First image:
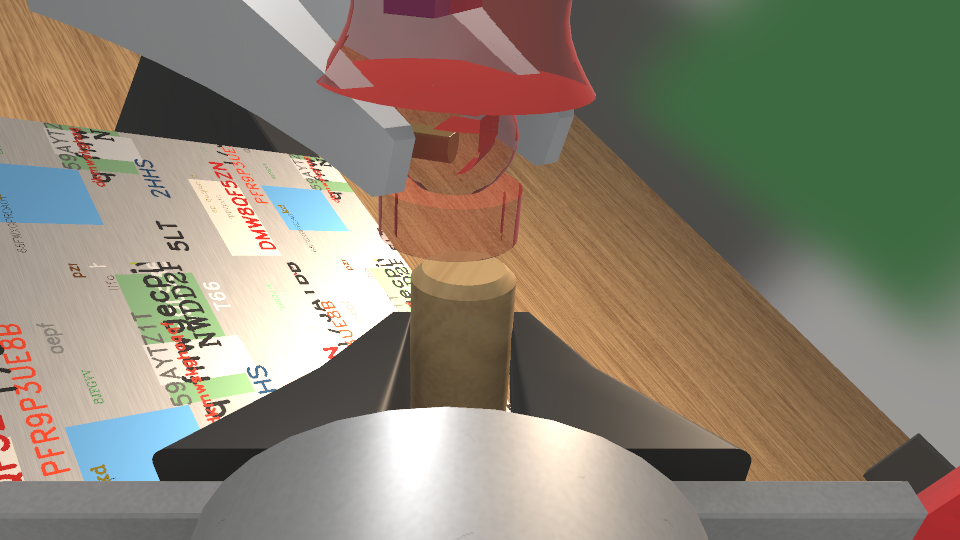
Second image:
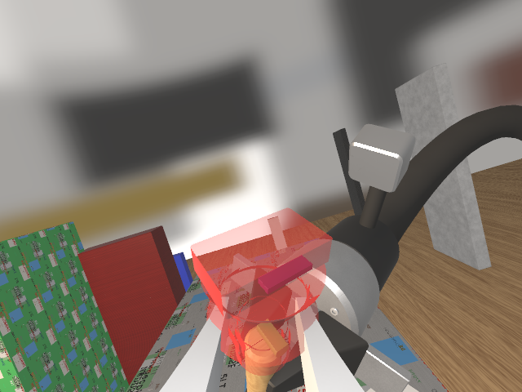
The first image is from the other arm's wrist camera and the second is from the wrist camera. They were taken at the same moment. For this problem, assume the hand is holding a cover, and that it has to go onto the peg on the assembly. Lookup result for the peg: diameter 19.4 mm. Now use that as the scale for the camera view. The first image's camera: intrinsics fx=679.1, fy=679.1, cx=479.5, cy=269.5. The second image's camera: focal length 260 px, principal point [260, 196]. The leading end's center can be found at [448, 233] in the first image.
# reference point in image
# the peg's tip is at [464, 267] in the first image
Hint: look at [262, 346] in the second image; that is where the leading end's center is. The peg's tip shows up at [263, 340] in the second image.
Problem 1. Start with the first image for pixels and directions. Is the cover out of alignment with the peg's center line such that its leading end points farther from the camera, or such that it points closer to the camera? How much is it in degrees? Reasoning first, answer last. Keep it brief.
Leading end at [448, 233]
30 mm back along its center line: [457, 66]
If it were straight, that would be at [453, 65]
The difference has a component of 0.7 px closer to the camera
At about 0.83 px/mm, that's 0.7 / 0.83 = 0.8 mm
Its back end leans asin(0.8 / 30) = 2° that way, so its leading end points farther from the camera
So: 2° farther

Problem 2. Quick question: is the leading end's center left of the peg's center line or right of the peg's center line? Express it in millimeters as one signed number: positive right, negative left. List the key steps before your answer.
Leading end at [448, 233], peg at [464, 267]
Gap along the axis ≈ 4.8 mm
Pushed straight on, it lands at [447, 256]
Its miss has a component of 16.6 px left
Scale that way ≈ 5.41 px/mm
Offset = 16.6 / 5.41 = 3.1 mm
So: -3.1

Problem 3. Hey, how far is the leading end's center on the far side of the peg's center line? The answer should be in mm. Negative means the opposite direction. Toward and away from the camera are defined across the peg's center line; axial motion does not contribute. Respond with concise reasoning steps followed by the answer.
The first image: leading end at [448, 233], peg at [464, 267]
The second image: leading end at [262, 346], peg at [263, 340]
Let g be the gap along the axis, d the offset away from the first image's camera, and s the offset to the right in the first image
s ≈ -3.1 mm
In the first image it looks 6.2 mm out along the axis: 0.91 g + 0.41 d + 0.01 s = 6.2
In the second image it looks -2.4 mm out along the axis: 0.49 g - 0.68 d + 0.54 s = -2.4
Solving: g = 4.8 mm, d = 4.5 mm
So: +4.5
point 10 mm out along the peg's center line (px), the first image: [466, 215]
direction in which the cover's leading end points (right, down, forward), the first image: [-0.07, 0.90, 0.43]
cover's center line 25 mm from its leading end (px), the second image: [262, 312]
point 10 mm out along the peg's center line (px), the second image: [263, 329]
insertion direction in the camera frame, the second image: [0.00, 0.85, 0.53]
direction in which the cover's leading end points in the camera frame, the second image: [0.00, 0.87, 0.50]
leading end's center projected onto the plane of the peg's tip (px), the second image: [262, 351]
